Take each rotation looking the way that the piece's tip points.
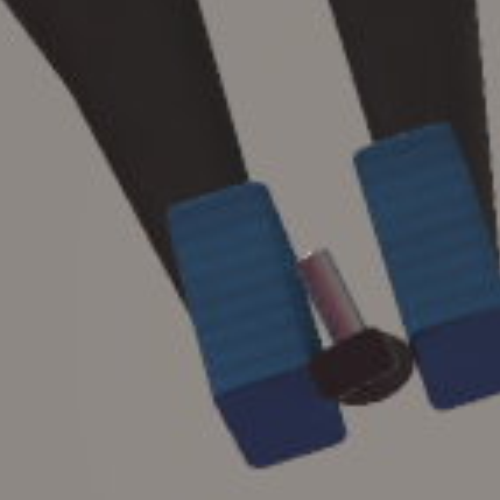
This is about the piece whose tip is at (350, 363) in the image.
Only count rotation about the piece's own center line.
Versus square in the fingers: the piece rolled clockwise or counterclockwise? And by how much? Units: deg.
clockwise, 10 degrees
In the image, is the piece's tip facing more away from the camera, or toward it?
toward
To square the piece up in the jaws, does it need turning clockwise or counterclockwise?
counterclockwise
